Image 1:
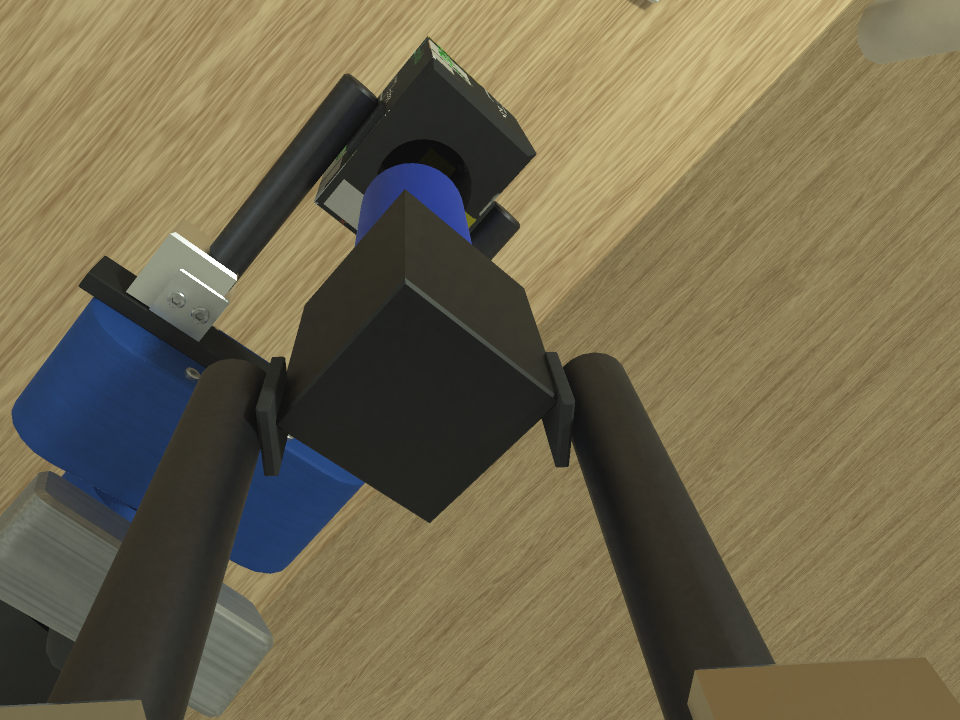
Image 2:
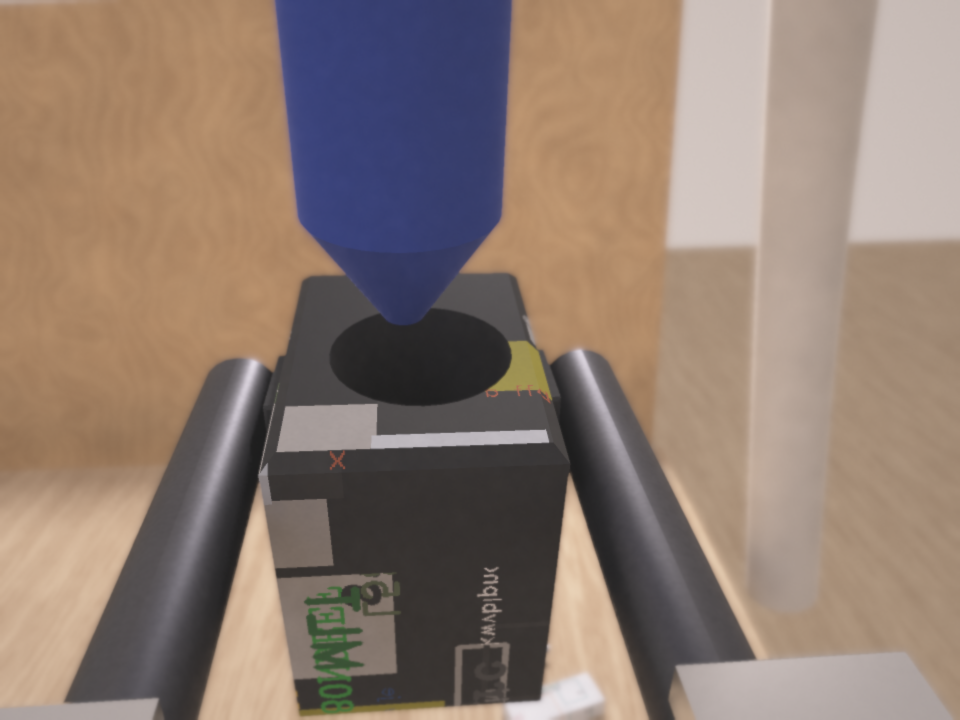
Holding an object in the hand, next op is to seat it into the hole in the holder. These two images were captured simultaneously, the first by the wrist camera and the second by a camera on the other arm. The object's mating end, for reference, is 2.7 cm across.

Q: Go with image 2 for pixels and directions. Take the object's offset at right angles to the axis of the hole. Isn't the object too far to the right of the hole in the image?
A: No

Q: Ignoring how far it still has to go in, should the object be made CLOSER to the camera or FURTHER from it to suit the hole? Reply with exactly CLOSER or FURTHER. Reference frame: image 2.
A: FURTHER

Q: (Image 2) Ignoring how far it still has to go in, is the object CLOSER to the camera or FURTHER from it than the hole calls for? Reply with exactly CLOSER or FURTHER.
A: CLOSER
